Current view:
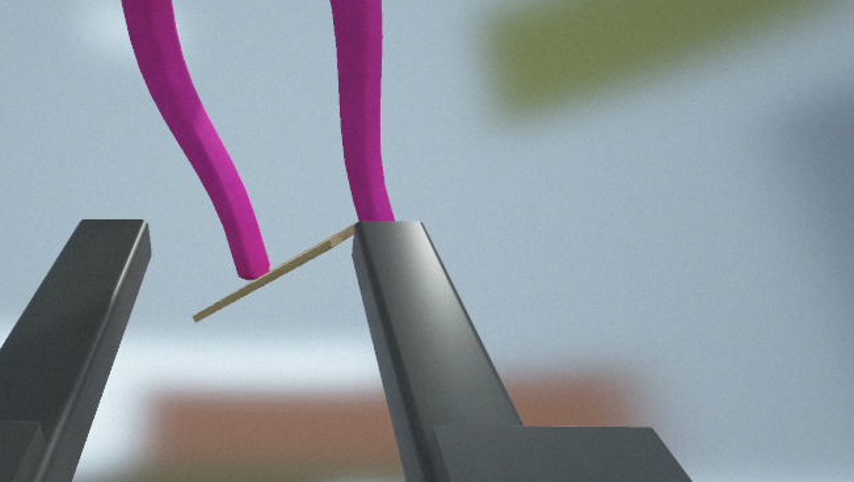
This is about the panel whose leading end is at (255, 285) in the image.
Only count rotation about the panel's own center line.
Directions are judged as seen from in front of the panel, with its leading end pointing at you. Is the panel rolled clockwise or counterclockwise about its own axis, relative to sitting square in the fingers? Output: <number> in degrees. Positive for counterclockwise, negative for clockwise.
15.8
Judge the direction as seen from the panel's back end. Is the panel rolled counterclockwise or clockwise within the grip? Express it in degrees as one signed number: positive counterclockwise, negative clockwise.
-15.8
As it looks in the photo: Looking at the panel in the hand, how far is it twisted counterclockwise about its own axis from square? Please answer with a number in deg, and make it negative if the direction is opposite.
15.8
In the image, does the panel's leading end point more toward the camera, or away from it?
toward
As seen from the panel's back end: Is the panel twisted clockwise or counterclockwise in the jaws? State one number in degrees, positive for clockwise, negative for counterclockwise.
15.8
